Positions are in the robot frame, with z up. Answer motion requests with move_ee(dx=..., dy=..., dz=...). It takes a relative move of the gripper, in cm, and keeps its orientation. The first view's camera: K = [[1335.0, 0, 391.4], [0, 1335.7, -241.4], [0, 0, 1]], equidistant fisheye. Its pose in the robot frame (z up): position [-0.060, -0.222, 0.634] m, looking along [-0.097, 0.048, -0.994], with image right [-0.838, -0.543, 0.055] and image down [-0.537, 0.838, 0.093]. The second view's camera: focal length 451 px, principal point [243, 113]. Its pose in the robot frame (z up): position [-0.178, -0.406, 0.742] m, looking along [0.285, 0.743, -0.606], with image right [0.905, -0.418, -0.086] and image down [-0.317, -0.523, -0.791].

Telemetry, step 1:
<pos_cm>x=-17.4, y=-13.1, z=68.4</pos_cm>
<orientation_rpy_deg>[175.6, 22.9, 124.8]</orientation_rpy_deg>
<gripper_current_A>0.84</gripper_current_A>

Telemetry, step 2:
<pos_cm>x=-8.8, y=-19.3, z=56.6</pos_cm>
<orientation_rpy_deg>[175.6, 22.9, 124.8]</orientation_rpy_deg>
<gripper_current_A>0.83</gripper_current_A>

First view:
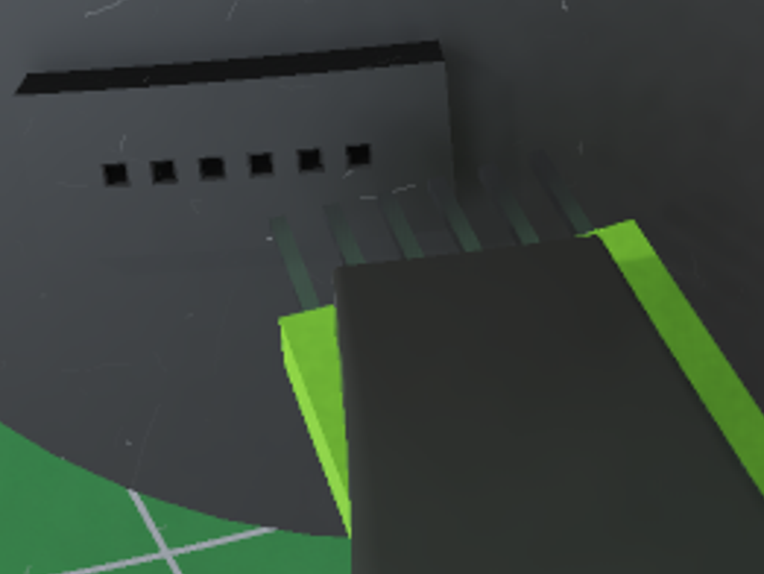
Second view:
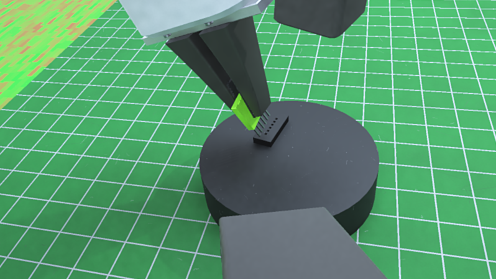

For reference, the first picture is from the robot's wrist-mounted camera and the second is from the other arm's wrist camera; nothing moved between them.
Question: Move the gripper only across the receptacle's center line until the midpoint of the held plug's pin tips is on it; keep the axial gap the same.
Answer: move_ee(dx=0.8, dy=0.8, dz=0.0)
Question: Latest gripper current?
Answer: 0.83 A
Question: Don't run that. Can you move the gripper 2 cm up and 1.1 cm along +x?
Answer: move_ee(dx=1.1, dy=0.0, dz=2.0)
